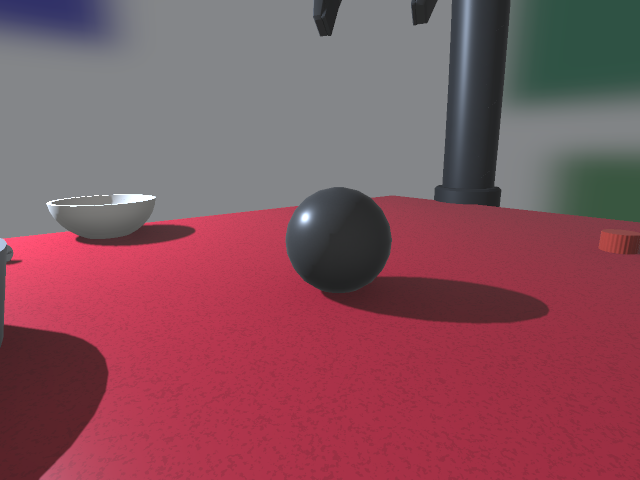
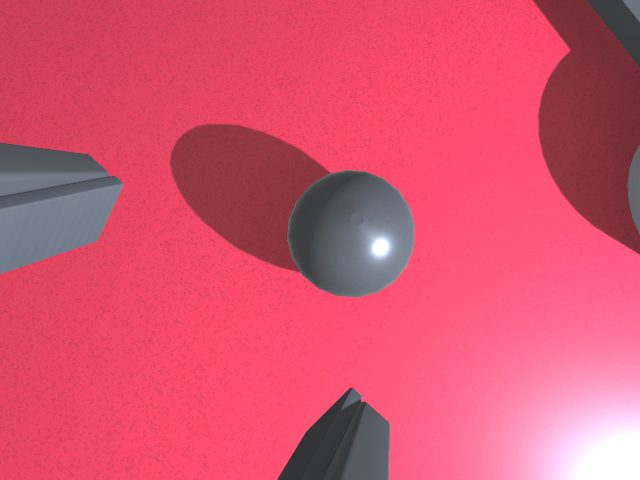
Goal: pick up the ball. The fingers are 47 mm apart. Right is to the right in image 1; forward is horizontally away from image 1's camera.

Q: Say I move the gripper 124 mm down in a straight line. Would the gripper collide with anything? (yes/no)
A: no
